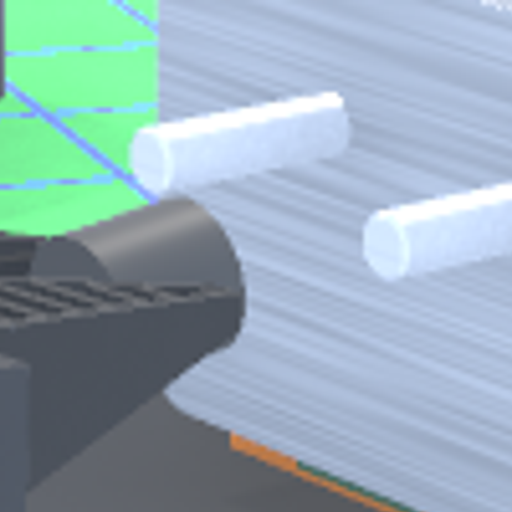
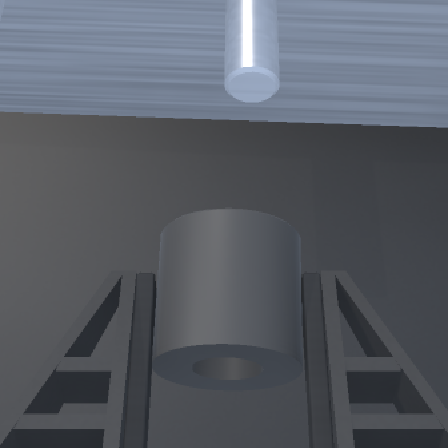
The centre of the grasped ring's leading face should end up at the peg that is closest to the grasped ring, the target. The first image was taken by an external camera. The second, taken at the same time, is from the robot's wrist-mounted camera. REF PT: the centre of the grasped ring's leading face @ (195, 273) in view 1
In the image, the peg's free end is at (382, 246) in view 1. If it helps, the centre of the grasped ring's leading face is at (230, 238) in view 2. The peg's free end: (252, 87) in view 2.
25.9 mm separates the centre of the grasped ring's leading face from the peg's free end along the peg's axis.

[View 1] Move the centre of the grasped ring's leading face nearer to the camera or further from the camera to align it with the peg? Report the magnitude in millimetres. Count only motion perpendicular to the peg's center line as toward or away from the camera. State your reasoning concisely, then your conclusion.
View 1: leading end at (195, 273), peg at (382, 246)
View 2: leading end at (230, 238), peg at (252, 87)
Let g be the gap along the axis, d the offset away from view 1's camera, and s the offset downward in view 1
s ≈ -1.6 mm
In view 1 it looks 21.2 mm out along the axis: 0.75 g + 0.66 d = 21.2
In view 2 it looks -2.9 mm across the axis (right is positive): -0.95 d + 0.32 s = -2.9
Solving: g = 26.1 mm, d = 2.5 mm
Answer: Nearer, 2.5 mm
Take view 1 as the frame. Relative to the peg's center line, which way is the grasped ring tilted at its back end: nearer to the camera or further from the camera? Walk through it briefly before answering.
If it were straight, the grasped ring would be seen about 52° from end-on
It's seen about 55° from end-on
Its back end leans 55 - 52 = 3° further from the camera, so its leading end points nearer to the camera
Answer: Further
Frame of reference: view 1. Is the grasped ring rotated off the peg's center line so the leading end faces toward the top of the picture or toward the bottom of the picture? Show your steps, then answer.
Leading end at (195, 273)
10 mm back along its center line: (127, 298)
If it were straight, that would be at (127, 289)
The difference has a component of 9.0 px toward the bottom of the picture
At about 9.27 px/mm, that's 9.0 / 9.27 = 1.0 mm
Its back end leans asin(1.0 / 10) = 6° that way, so its leading end points toward the top of the picture
Answer: Up
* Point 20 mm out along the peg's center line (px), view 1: (252, 276)
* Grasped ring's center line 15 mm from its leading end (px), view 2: (227, 354)
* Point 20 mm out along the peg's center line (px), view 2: (252, 203)
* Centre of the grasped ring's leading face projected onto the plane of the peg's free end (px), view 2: (232, 84)
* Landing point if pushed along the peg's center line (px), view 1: (365, 235)
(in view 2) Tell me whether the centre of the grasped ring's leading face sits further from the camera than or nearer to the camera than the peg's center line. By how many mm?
Nearer, 0.7 mm
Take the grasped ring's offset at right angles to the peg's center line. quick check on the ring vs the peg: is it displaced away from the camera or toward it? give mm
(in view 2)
toward the camera, 0.7 mm
